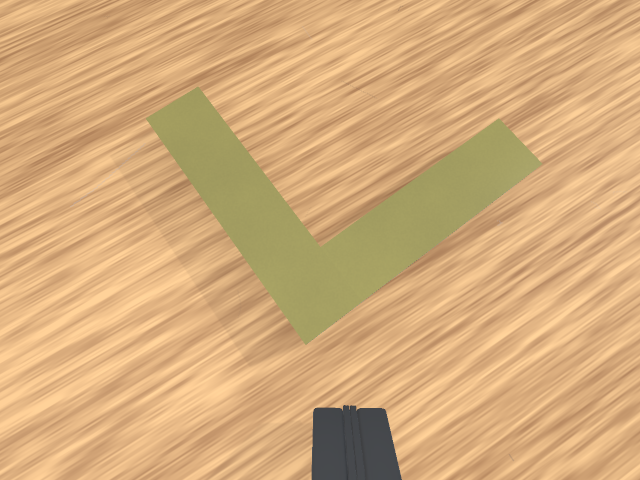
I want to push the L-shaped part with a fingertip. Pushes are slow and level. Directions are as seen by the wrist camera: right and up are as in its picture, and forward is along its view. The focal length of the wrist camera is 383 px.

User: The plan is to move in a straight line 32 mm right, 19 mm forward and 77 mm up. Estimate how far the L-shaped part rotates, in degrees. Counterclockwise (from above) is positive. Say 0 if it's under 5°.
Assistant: 17
